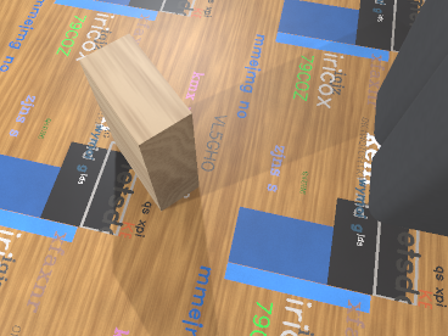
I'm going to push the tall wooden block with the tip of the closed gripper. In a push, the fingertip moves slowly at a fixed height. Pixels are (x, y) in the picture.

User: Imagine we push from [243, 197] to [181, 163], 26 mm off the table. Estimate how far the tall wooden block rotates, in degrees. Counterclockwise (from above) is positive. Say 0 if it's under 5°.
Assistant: 0
